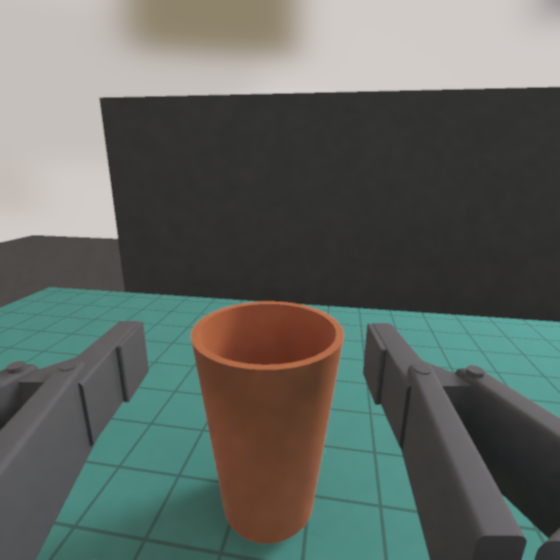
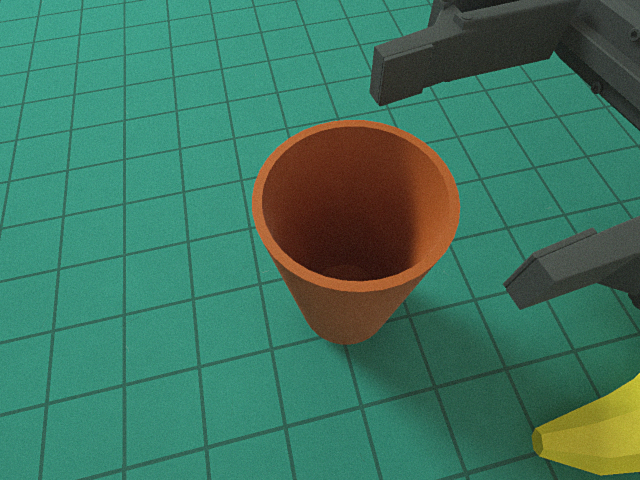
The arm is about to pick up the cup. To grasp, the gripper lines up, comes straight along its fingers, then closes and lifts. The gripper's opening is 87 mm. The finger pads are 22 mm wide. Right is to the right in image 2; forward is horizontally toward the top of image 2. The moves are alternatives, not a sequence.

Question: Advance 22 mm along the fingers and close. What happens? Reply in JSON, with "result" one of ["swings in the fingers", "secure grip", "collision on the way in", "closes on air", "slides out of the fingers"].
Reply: {"result": "secure grip"}

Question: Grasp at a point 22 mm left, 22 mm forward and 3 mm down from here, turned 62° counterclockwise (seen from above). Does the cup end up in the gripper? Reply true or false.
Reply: false

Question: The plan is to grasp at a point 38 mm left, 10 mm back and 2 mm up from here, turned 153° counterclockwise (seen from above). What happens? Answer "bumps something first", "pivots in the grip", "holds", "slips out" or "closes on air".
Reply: holds

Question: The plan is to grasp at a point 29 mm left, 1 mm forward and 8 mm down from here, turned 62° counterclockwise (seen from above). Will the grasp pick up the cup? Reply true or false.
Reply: true

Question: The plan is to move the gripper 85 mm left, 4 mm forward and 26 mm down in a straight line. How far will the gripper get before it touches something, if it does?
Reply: About 30 mm

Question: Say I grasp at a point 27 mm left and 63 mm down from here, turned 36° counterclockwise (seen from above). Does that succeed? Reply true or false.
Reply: true
